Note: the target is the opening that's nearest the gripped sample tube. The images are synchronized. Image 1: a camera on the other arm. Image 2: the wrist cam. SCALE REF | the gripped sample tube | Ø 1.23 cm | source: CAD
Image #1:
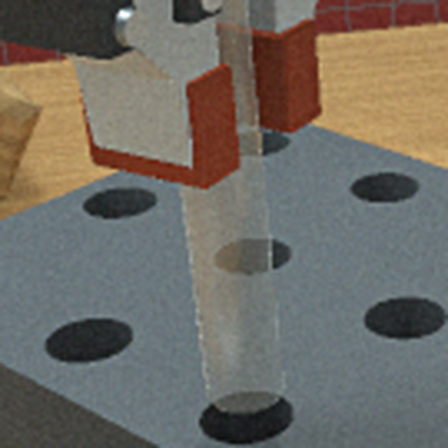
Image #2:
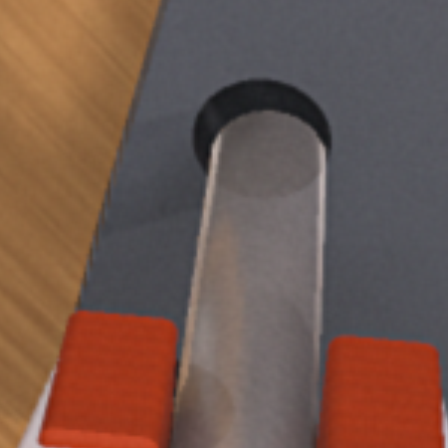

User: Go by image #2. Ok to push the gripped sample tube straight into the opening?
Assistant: Yes. It's lined up and straight, so push it straight in.
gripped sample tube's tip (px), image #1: [246, 394]
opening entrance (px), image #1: [247, 417]
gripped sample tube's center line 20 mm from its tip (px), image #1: [234, 287]
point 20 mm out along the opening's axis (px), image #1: [235, 311]
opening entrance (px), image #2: [261, 140]
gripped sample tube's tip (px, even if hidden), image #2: [269, 155]
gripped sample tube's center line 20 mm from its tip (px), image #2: [259, 262]
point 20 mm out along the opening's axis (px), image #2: [251, 243]
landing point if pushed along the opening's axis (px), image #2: [270, 138]
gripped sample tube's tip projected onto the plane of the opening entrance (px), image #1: [248, 413]
